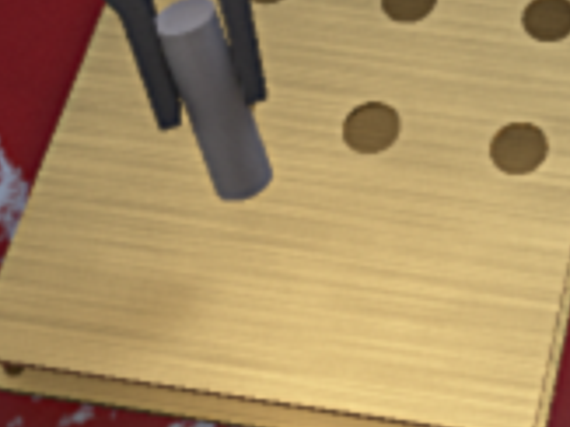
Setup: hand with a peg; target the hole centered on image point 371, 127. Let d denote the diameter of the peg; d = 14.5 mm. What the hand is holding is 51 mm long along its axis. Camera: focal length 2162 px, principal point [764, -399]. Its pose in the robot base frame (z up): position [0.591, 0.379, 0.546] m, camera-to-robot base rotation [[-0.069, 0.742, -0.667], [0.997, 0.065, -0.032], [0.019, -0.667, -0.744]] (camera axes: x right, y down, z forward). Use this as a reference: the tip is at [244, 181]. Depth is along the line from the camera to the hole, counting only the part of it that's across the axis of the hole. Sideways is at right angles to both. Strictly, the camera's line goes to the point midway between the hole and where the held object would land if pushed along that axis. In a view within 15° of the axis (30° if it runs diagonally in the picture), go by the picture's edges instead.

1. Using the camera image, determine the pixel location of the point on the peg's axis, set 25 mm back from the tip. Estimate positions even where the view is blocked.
[215, 101]
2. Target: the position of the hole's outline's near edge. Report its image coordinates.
[379, 152]
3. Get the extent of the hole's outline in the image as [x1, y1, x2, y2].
[342, 101, 400, 154]
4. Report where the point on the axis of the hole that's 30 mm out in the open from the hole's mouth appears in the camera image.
[357, 70]
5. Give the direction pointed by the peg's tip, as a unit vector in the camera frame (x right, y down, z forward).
[0.17, 0.89, 0.43]
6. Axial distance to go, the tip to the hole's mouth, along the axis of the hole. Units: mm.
29 mm
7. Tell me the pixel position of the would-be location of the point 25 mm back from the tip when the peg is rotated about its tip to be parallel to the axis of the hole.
[227, 132]
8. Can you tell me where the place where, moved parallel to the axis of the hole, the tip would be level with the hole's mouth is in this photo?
[262, 233]
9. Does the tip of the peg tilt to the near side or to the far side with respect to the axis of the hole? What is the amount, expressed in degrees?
near side, 25°
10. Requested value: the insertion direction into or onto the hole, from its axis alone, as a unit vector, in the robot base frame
[0.00, 0.00, -1.00]
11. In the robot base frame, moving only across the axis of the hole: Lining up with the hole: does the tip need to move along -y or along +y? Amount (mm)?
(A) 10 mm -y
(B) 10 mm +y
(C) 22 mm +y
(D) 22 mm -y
C
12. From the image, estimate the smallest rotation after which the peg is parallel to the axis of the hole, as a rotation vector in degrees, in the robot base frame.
[-13, 21, 0]
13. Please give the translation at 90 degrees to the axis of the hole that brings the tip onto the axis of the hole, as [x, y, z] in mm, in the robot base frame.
[-31.8, 22.2, 0.0]
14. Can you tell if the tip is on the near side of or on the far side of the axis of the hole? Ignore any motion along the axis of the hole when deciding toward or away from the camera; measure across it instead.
near side
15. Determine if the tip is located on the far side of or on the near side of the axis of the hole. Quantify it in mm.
near side, 19 mm
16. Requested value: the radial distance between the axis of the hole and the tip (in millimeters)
39 mm
